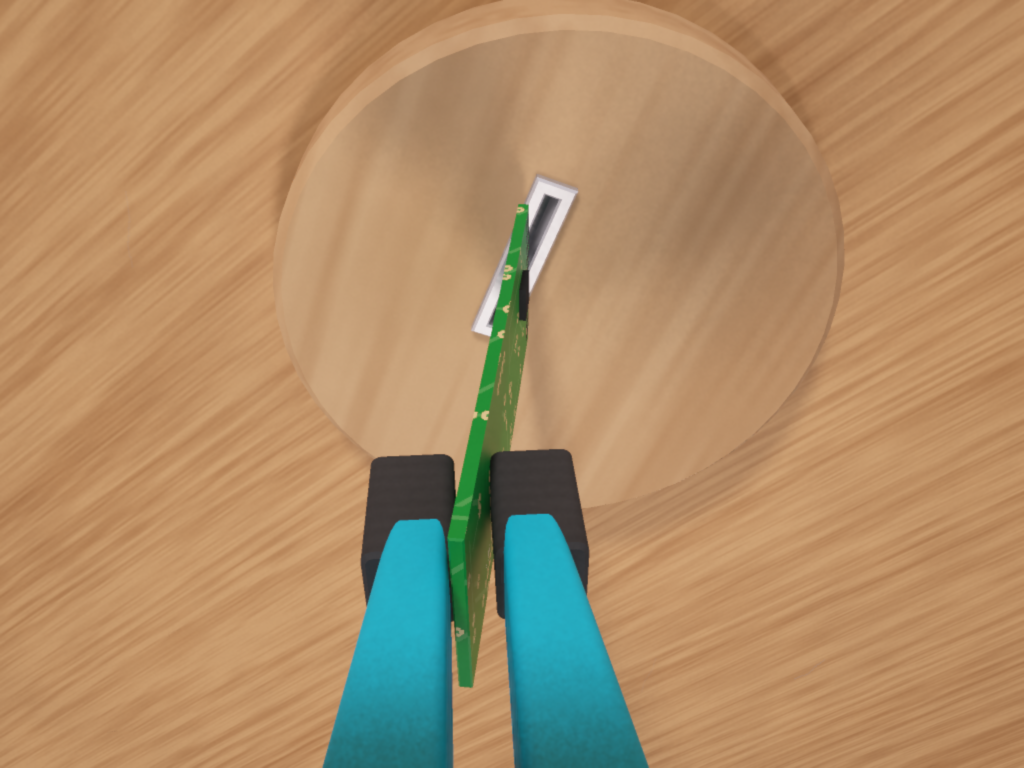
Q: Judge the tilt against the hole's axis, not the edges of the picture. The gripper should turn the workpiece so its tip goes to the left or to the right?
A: So the tip goes to the left.
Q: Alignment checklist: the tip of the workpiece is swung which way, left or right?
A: right
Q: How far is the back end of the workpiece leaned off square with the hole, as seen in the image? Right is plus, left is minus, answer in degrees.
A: -8°
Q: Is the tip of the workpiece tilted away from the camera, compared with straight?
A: No
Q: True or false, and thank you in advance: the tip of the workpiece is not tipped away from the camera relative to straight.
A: True
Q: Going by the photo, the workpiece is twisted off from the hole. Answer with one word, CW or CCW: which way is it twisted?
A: CCW
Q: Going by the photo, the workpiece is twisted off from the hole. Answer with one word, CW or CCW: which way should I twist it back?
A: CW
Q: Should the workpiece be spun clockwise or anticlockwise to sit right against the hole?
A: clockwise
